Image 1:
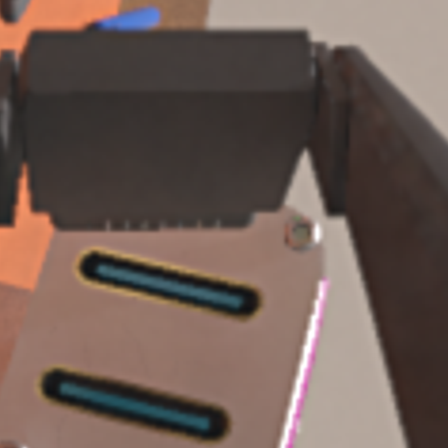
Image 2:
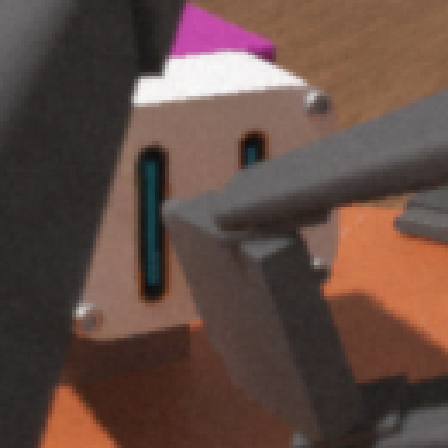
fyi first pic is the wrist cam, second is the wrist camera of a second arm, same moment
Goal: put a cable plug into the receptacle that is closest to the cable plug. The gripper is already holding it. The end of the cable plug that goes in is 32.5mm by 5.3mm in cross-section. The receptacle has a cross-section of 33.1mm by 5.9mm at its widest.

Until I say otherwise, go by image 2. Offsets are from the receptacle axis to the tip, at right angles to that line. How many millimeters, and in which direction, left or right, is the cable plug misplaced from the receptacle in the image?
1.2 mm, left

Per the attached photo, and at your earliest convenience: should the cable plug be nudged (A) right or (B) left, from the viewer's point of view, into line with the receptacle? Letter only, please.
A

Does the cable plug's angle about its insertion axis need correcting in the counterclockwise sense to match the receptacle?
No.

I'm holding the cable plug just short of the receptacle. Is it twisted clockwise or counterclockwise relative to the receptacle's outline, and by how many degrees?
Counterclockwise, 17 degrees.

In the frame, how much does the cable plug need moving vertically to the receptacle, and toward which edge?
1.3 mm, toward the top edge

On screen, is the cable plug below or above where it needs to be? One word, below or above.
below

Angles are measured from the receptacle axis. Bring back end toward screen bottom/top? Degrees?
Toward screen bottom, 7°
